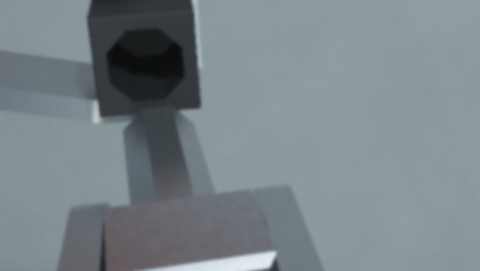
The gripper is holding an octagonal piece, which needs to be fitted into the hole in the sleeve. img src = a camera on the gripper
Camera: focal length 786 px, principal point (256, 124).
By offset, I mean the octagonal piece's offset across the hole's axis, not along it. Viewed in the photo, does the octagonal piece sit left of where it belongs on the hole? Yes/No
No
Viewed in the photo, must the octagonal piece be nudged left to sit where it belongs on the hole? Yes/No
Yes
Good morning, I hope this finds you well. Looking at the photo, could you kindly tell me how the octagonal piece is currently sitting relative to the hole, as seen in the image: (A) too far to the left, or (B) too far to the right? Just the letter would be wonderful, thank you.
B
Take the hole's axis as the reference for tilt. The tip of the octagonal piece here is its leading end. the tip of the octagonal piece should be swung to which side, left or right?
right
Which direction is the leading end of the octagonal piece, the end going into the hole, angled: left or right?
left
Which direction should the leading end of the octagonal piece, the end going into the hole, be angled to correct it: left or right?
right
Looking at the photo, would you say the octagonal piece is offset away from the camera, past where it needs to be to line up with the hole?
Yes
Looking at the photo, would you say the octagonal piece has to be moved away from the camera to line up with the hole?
No
